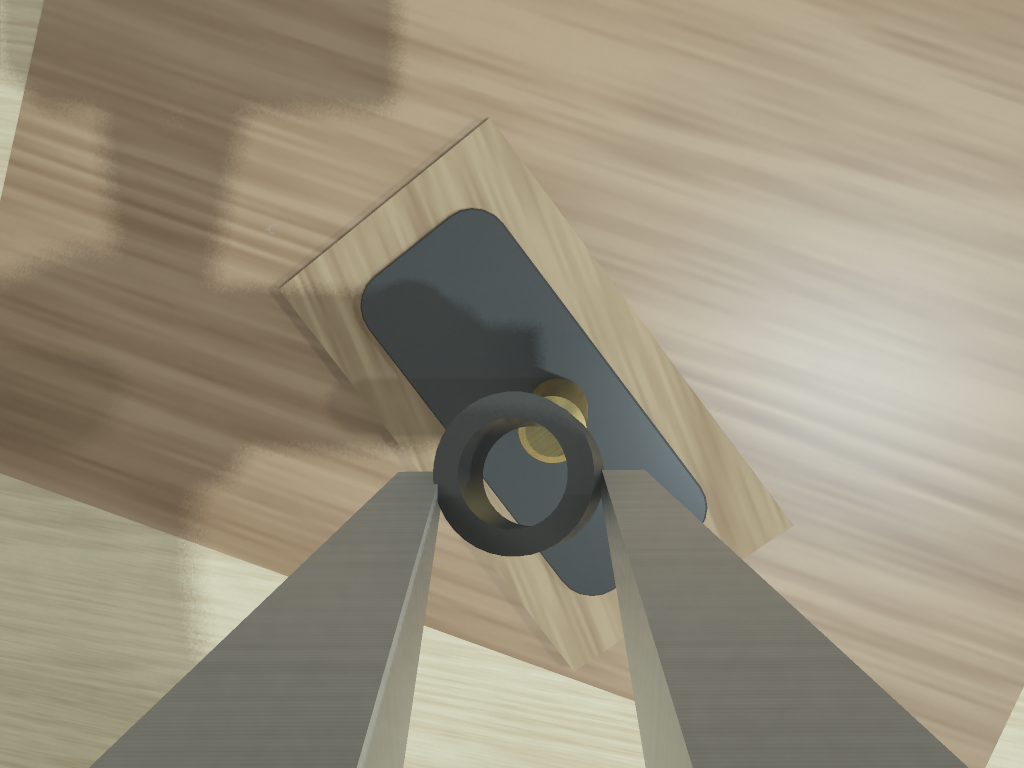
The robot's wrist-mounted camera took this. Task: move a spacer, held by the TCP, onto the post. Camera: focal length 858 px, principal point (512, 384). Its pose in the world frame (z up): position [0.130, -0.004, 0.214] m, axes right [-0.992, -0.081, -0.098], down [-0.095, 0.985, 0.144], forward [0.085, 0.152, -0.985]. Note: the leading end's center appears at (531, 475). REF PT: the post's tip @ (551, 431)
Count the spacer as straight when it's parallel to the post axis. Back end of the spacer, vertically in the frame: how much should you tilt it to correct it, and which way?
16°, down

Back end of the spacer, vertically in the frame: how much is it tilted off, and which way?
16°, up

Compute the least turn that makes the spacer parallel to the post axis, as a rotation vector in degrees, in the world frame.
[-15, -7, 0]

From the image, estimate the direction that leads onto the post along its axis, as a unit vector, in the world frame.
[0.00, 0.00, -1.00]

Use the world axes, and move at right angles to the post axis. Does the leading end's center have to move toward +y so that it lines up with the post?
Yes

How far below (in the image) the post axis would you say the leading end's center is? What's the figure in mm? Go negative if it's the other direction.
-1.1
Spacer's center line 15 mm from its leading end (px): (516, 473)

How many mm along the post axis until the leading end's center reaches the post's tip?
Unclear when looking along the axis: about 34 to 57 mm. A look from the side would help.
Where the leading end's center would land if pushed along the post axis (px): (546, 426)
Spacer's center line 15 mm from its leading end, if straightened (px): (524, 496)
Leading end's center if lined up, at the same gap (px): (538, 481)
